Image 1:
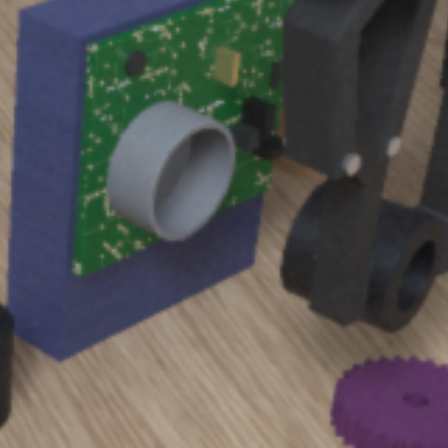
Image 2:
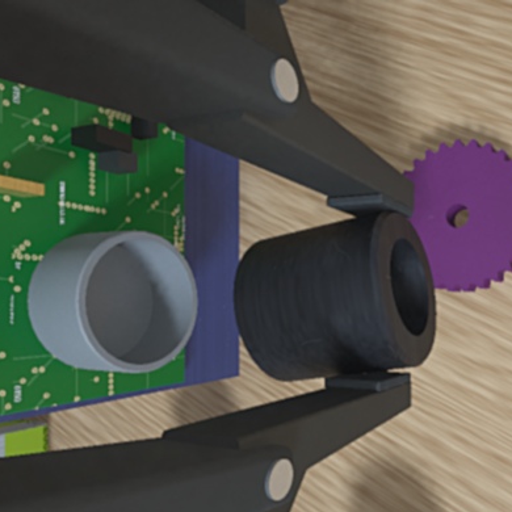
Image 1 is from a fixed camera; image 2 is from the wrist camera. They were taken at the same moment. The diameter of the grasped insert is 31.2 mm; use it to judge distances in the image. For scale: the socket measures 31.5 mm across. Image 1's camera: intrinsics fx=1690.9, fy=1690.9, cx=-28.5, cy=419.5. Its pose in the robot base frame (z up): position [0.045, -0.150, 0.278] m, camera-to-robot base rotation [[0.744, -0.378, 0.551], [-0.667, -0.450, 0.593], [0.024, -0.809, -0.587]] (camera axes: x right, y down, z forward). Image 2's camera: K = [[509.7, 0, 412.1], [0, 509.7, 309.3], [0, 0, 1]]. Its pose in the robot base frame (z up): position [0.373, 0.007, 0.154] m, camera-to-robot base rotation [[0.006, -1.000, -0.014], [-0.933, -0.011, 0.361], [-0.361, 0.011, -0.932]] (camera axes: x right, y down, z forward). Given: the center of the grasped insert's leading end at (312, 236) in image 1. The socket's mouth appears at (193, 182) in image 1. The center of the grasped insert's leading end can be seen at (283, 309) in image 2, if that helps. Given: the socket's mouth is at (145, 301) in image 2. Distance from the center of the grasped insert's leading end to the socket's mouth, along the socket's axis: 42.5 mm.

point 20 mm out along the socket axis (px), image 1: (248, 209)
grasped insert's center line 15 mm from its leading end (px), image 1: (363, 256)
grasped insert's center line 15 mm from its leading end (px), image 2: (343, 299)
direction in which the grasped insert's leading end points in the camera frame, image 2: [-0.92, 0.15, 0.36]
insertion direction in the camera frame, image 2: [-0.93, -0.01, 0.36]
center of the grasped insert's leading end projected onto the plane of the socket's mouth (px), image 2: (138, 307)
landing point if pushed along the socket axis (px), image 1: (190, 177)
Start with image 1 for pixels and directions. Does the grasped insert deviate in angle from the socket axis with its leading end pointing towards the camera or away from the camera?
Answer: towards
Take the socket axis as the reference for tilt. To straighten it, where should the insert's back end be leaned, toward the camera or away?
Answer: It should be leaned toward the camera.
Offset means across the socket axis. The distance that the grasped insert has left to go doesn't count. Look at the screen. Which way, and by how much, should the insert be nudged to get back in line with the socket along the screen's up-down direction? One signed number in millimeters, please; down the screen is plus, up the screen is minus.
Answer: +0.9 mm
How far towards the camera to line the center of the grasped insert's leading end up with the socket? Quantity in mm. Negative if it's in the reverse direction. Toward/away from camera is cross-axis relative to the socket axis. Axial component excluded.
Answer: -2.4
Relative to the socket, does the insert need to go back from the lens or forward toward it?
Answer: Back from the lens, 2.4 mm.
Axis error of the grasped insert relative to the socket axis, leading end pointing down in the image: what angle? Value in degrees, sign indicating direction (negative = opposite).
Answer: +5
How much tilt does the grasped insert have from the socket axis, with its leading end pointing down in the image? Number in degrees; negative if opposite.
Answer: +5
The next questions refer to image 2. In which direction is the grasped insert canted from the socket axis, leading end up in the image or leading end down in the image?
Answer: down
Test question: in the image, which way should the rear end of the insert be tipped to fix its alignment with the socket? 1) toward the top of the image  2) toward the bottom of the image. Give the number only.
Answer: 2
